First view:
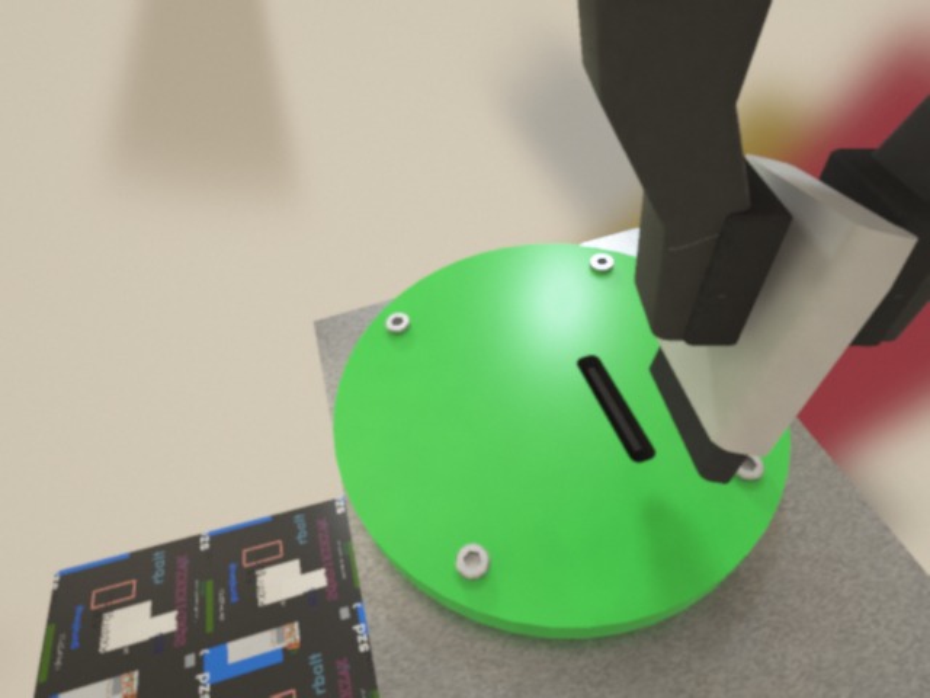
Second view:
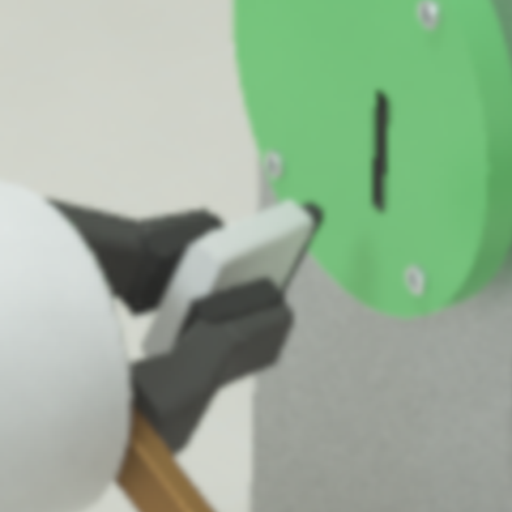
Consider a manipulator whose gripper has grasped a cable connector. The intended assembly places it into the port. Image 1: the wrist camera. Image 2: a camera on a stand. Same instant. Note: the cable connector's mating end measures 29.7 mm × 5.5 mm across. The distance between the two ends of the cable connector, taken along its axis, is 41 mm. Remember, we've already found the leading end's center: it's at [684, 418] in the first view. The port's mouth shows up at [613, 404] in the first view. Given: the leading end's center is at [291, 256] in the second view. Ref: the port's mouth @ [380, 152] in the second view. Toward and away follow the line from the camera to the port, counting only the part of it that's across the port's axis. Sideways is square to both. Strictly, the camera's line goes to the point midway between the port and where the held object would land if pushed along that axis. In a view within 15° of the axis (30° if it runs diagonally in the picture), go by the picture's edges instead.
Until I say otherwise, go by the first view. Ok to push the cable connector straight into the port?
Not yet. Tilt the cable connector's rear end 9.3° to the left and 22.8° nearer to the camera, pivoting on its leading end. Twist it 17.9° anticlockwise, as seen from its rear end. Move the cable connector 13.4 mm to the left and 14.0 mm further from the camera. Then guide it straight in.
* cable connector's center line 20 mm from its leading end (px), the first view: [740, 323]
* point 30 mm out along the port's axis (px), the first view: [631, 316]
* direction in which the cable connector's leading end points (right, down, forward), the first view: [-0.22, 0.81, 0.55]
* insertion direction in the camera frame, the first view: [0.10, 0.63, 0.77]
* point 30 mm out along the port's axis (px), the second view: [264, 186]
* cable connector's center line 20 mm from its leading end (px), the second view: [238, 280]
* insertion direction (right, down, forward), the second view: [0.81, -0.21, 0.55]
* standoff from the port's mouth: 23.0 mm
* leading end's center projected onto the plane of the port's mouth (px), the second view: [379, 229]
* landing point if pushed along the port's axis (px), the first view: [660, 477]

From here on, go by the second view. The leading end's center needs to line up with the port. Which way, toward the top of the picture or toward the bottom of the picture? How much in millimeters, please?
16.3 mm up

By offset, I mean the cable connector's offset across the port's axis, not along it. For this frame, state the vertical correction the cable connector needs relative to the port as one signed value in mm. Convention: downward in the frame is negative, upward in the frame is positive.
+16.3 mm
